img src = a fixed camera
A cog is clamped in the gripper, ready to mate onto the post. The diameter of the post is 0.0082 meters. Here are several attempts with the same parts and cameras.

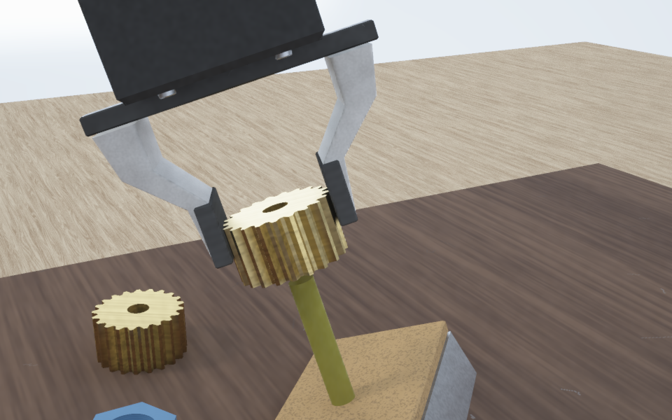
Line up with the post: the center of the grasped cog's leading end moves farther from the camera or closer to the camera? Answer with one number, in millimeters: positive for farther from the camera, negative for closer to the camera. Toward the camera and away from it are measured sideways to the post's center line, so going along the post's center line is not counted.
0.0
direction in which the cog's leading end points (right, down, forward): [0.31, 0.92, 0.25]

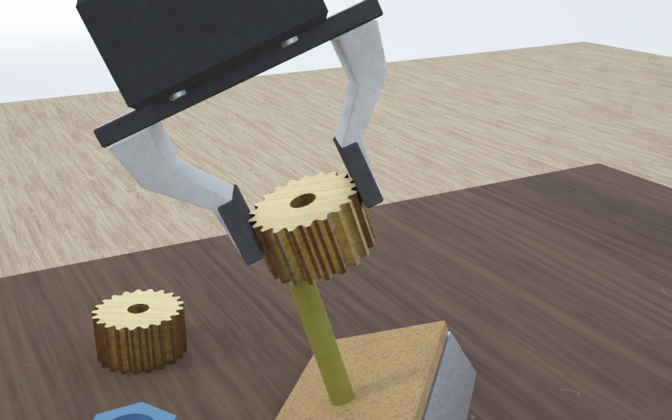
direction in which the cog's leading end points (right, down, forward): [0.30, 0.84, 0.45]

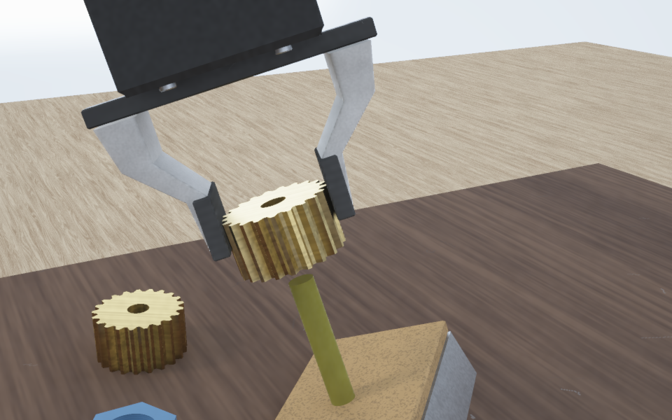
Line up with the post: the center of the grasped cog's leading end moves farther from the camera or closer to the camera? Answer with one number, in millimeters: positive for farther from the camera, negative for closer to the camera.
-3.2
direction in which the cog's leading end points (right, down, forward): [0.32, 0.91, 0.26]

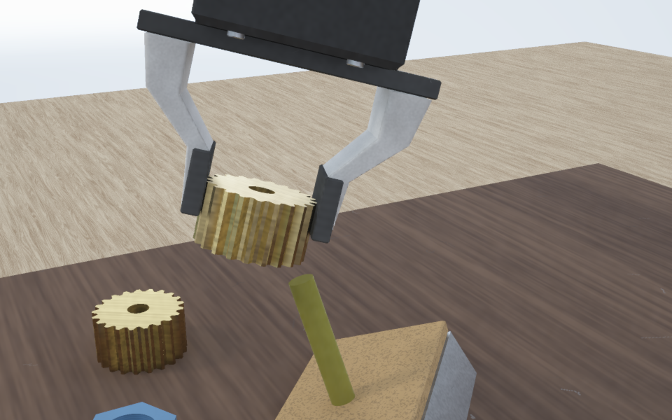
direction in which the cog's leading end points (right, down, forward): [-0.23, 0.95, 0.19]

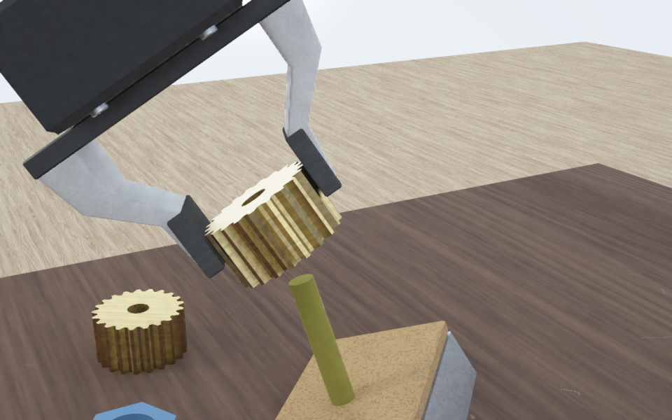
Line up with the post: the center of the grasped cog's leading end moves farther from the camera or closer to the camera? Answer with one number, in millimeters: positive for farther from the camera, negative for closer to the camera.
18.4
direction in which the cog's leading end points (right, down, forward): [0.56, 0.79, 0.24]

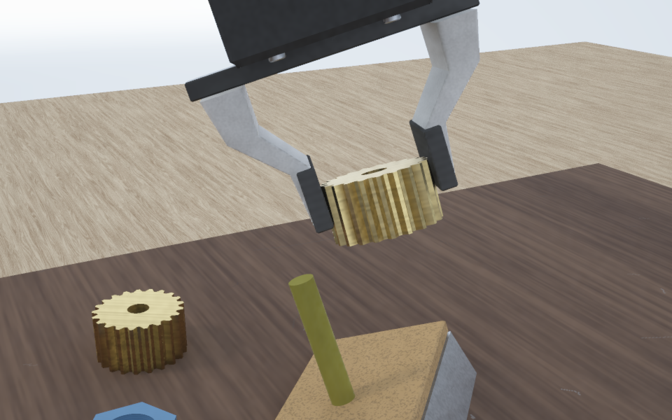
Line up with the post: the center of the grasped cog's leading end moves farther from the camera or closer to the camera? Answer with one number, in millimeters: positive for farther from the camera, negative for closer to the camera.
-1.3
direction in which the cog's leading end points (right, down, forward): [0.26, 0.96, 0.13]

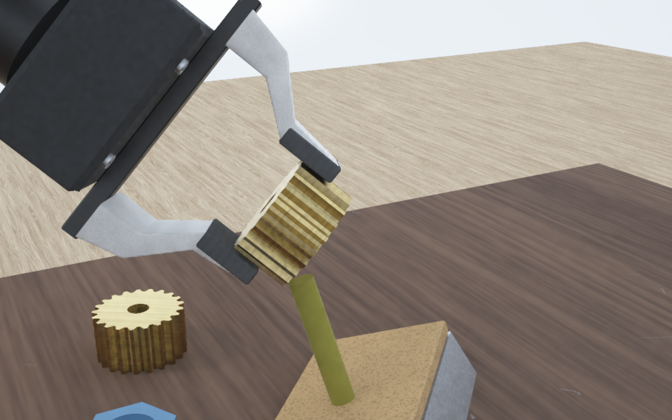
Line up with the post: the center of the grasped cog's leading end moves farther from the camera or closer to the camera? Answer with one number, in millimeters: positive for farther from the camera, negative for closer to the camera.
1.8
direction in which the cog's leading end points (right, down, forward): [0.78, 0.62, 0.13]

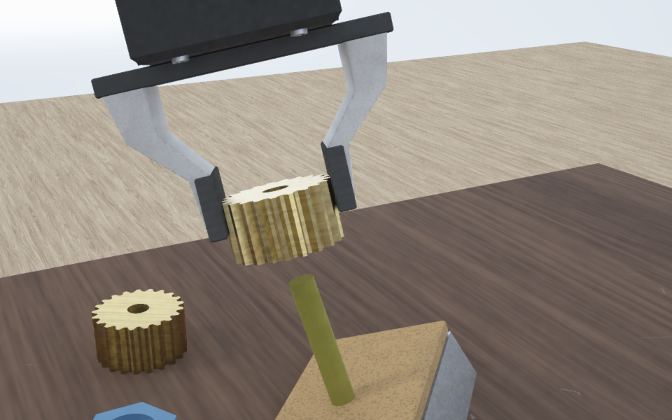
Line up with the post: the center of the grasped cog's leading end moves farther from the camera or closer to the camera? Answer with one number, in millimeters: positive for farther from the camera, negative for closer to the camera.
0.1
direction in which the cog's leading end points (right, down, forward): [0.22, 0.96, 0.18]
